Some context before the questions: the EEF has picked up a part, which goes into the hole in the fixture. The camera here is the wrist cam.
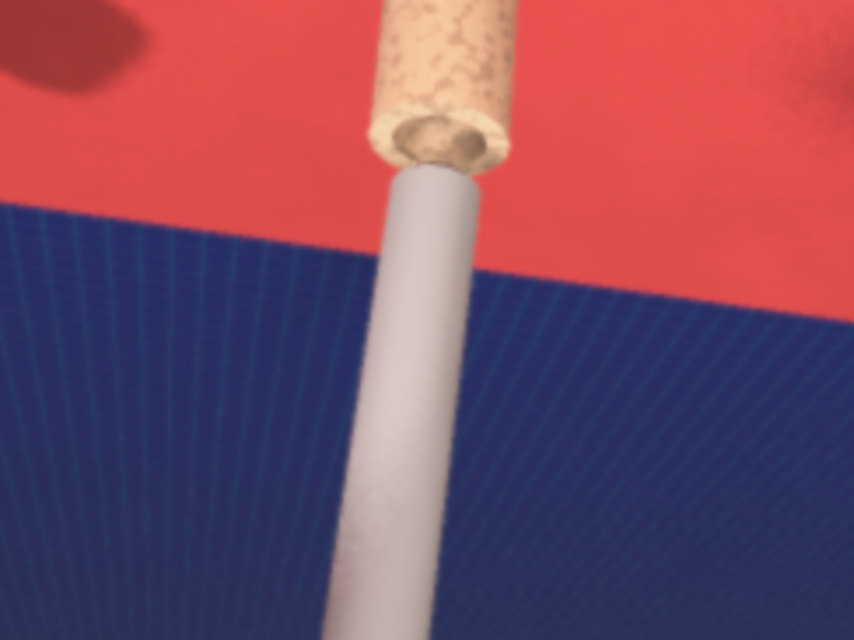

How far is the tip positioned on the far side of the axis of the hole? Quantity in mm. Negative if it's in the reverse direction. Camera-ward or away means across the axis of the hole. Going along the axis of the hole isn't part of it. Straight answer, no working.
+1.2
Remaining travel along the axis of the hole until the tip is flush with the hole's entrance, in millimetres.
3.0 mm
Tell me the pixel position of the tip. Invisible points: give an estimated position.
(437, 179)
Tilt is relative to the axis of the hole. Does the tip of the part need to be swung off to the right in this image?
No.
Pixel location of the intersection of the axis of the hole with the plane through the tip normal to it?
(437, 171)
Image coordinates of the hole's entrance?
(439, 141)
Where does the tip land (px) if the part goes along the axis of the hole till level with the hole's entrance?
(440, 149)
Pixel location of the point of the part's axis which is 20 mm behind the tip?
(409, 389)
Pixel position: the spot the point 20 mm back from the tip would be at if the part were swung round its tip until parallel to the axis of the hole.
(420, 395)
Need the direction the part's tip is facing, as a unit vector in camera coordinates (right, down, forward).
[0.04, -0.88, 0.48]
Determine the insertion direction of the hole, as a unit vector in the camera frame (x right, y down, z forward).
[0.00, -0.90, 0.43]
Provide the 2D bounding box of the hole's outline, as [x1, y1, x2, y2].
[392, 115, 486, 166]
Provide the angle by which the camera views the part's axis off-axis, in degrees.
56
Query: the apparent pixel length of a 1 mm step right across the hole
11.9
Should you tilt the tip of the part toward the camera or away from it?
toward
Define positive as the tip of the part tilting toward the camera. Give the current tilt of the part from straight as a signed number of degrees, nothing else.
-3
